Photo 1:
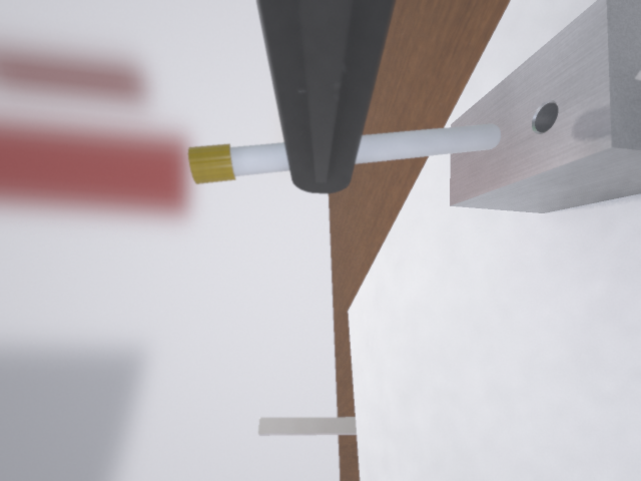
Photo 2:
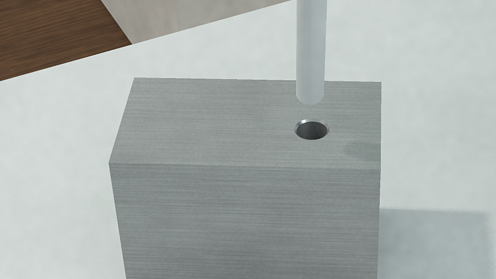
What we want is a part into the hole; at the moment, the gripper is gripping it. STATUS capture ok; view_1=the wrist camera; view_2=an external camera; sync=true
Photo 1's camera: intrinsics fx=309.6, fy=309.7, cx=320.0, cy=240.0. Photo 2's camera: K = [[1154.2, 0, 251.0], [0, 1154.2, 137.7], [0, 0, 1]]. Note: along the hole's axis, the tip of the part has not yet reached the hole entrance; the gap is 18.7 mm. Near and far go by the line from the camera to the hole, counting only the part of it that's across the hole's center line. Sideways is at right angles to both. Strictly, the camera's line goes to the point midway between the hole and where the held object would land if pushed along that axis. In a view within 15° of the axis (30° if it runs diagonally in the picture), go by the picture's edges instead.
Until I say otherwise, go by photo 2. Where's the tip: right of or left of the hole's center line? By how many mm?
Left, 0.4 mm
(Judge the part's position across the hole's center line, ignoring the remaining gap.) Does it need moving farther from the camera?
Yes.
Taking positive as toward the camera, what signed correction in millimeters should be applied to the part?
-8.6 mm
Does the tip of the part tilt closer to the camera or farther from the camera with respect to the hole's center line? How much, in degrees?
Farther, 12°
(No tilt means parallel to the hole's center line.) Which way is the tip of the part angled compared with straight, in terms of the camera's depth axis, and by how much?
Away from the camera, 12°
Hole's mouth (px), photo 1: (544, 117)
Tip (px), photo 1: (492, 136)
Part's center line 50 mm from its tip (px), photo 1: (344, 151)
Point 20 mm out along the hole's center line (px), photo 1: (488, 110)
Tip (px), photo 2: (309, 95)
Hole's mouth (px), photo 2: (311, 129)
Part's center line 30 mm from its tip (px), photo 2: (311, 19)
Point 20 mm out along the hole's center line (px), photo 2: (311, 74)
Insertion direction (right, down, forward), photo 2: [0.04, 0.79, 0.61]
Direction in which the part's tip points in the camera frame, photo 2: [0.02, 0.65, 0.76]
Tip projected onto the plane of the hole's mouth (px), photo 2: (310, 146)
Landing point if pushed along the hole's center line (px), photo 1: (544, 142)
